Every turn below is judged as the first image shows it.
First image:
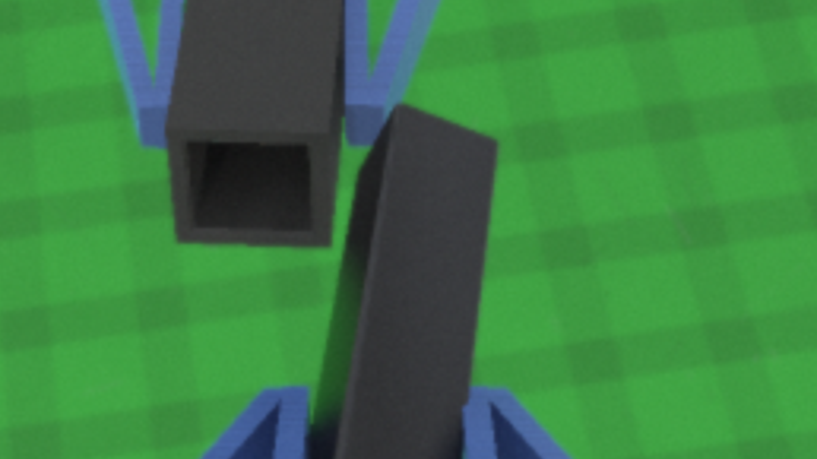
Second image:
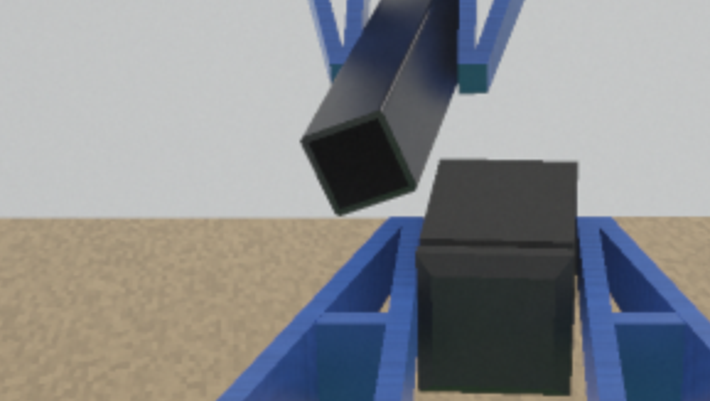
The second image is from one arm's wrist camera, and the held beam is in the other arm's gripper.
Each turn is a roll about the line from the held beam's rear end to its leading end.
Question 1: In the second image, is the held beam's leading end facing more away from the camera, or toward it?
Toward
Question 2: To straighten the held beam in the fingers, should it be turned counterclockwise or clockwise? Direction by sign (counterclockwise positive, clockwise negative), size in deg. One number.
23
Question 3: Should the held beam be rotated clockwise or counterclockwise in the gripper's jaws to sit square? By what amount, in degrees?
23 degrees counterclockwise
